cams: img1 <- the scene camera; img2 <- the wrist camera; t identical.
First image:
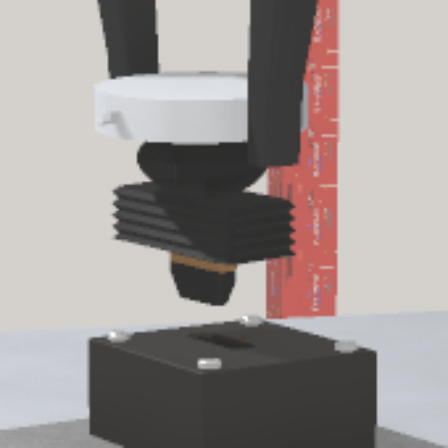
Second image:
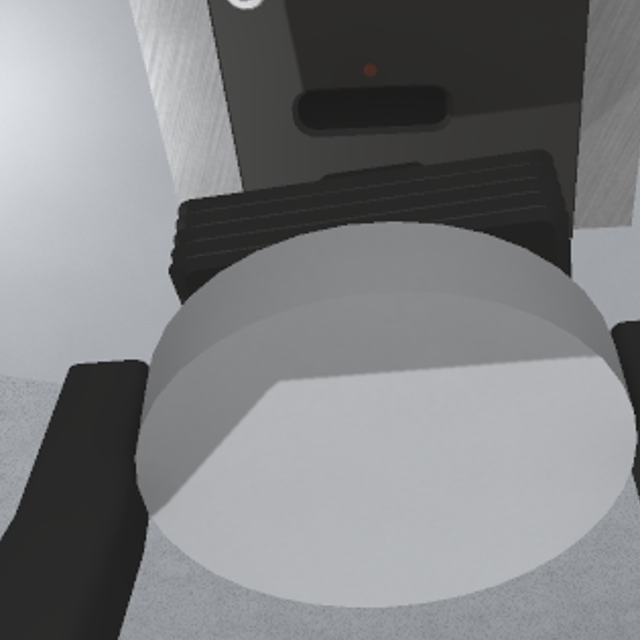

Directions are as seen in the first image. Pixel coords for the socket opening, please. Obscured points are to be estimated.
(221, 340)
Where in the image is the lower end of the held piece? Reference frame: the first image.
(203, 300)
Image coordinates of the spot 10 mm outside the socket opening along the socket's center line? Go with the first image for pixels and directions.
(221, 301)
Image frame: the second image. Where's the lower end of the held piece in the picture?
(373, 180)
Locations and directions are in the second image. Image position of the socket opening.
(373, 110)
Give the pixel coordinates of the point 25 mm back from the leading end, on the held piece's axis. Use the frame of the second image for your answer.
(381, 295)
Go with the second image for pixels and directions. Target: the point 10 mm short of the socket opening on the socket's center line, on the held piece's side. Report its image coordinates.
(374, 147)
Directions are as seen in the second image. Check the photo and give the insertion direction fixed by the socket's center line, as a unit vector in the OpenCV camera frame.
[-0.09, -0.68, 0.73]
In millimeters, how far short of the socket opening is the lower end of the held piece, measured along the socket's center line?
11 mm
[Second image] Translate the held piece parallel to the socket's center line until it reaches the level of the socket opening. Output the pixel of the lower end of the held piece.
(372, 140)
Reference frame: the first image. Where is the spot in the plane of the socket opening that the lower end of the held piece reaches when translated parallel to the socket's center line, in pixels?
(203, 342)
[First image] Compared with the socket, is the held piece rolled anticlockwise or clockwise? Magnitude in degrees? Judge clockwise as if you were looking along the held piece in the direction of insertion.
6 deg anticlockwise
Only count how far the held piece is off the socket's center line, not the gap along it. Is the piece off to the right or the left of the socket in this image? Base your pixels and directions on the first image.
The left
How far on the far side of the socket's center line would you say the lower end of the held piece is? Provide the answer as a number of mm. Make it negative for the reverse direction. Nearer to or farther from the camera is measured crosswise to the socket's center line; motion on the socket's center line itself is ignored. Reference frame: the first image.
-2
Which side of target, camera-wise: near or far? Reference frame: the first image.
Near.
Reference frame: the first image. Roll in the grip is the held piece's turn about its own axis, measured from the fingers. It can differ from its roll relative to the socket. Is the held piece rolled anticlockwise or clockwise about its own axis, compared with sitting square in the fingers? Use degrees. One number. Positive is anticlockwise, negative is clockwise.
6
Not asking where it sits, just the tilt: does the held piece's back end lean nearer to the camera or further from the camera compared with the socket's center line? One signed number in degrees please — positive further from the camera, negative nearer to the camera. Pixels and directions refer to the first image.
-2
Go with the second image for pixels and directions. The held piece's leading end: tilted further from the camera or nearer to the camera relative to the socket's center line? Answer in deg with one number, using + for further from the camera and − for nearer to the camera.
-2
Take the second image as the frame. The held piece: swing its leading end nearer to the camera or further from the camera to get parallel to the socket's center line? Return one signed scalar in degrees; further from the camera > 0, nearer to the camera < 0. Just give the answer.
2
